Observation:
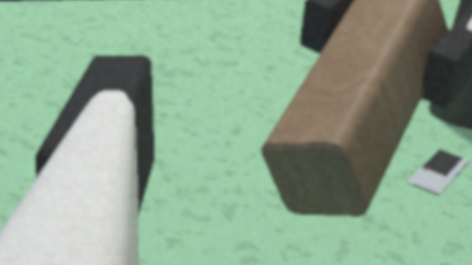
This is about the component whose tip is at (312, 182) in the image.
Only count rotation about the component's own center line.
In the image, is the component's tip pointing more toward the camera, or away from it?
Toward
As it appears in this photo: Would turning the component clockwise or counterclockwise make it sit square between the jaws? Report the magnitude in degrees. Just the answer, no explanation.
25° clockwise
